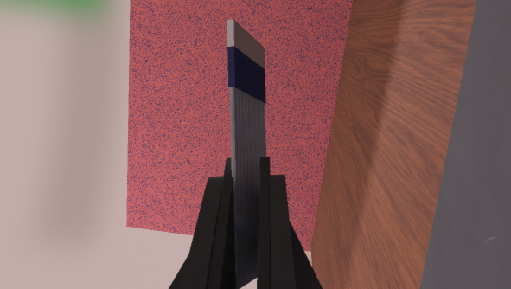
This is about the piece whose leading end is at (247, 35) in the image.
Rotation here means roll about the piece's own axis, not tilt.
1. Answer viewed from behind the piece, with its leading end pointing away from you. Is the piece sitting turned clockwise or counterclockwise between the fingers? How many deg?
Counterclockwise, 18°

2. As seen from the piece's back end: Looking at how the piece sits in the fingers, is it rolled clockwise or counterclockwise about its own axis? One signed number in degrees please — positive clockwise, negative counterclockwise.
-18
